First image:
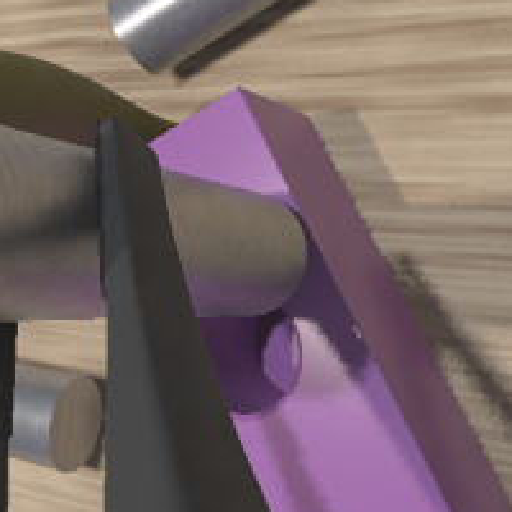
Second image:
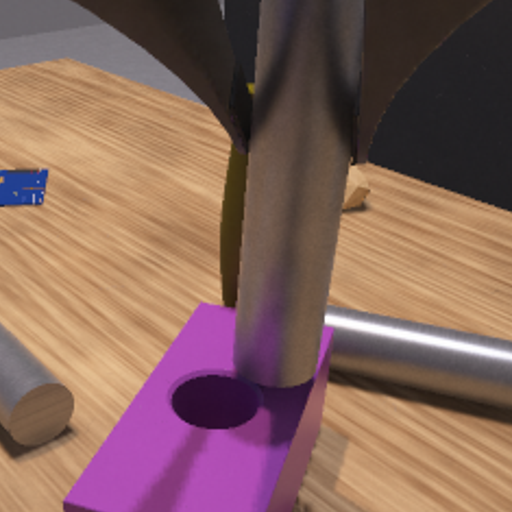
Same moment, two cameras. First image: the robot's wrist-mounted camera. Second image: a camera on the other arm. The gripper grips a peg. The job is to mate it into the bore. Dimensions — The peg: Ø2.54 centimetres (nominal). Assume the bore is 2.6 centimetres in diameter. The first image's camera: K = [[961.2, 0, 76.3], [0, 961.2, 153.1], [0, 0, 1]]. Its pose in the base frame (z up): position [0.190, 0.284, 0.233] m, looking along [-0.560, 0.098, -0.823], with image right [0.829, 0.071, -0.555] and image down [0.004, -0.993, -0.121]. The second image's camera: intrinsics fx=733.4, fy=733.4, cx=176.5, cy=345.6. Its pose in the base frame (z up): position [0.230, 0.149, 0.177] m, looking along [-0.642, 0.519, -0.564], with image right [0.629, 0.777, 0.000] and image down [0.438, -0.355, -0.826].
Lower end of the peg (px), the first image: (246, 253)
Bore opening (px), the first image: (237, 351)
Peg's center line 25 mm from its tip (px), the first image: (193, 247)
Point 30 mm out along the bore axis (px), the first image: (169, 359)
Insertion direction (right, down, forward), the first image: [0.56, 0.12, 0.82]
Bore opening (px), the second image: (215, 397)
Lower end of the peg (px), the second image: (274, 361)
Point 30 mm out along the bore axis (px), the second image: (218, 310)
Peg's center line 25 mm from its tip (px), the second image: (283, 289)
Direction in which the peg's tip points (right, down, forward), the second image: [-0.02, 0.82, 0.57]
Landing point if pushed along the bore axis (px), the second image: (273, 376)
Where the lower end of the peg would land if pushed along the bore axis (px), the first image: (257, 254)
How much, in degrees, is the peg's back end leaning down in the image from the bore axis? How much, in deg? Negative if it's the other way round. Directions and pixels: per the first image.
-1
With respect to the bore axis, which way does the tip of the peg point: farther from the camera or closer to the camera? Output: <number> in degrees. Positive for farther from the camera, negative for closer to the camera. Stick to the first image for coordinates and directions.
1
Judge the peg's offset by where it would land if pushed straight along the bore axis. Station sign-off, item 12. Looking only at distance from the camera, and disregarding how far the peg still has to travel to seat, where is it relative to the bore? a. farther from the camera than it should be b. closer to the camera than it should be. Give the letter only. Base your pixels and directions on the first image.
b
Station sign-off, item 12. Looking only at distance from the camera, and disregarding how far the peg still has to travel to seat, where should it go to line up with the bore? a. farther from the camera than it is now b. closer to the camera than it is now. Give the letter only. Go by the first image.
a
